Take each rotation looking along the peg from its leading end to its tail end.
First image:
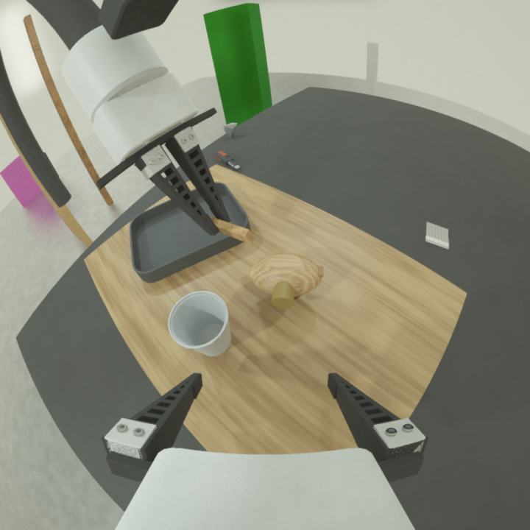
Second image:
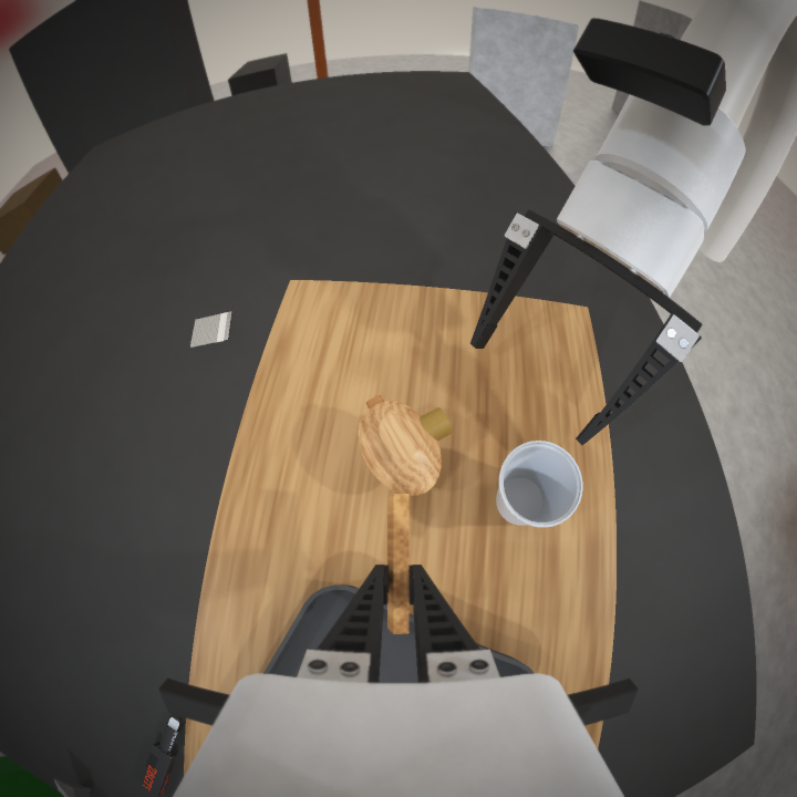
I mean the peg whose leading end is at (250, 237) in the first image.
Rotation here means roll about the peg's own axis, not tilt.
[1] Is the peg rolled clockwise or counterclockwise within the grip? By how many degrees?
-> 15° counterclockwise
